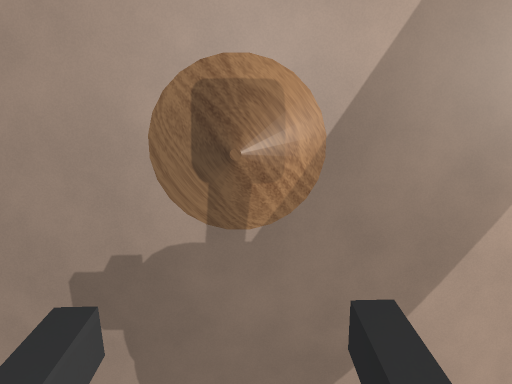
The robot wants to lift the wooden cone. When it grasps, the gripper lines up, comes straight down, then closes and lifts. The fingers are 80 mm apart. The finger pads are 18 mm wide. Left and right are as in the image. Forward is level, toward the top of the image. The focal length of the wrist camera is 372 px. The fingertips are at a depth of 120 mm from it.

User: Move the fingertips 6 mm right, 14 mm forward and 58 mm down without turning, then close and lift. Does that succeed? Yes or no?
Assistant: No

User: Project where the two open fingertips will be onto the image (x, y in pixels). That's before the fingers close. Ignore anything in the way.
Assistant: (159, 226) and (331, 222)

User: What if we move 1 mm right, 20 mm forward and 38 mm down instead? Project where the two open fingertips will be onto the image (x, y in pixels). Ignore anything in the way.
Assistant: (136, 229) and (332, 225)

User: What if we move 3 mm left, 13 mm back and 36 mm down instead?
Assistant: (131, 305) and (319, 300)

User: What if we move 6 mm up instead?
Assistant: (94, 342) and (353, 336)
